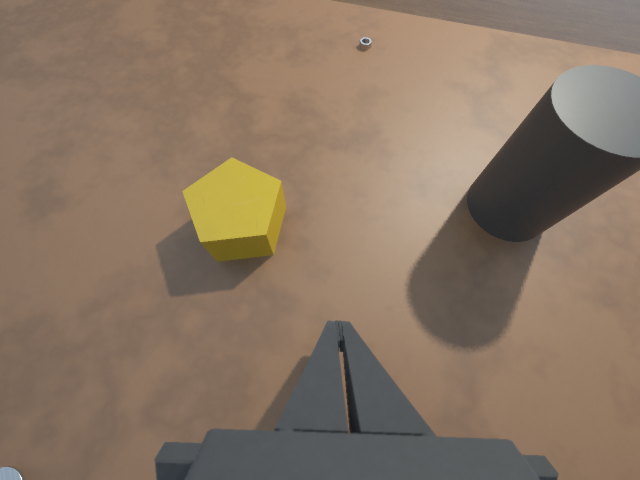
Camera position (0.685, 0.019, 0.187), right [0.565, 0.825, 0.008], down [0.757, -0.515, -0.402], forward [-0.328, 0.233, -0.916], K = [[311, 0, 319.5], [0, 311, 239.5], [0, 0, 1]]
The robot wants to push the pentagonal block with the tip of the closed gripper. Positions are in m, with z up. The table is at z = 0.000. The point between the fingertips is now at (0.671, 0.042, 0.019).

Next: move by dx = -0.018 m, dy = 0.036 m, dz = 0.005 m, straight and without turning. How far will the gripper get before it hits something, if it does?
All the way
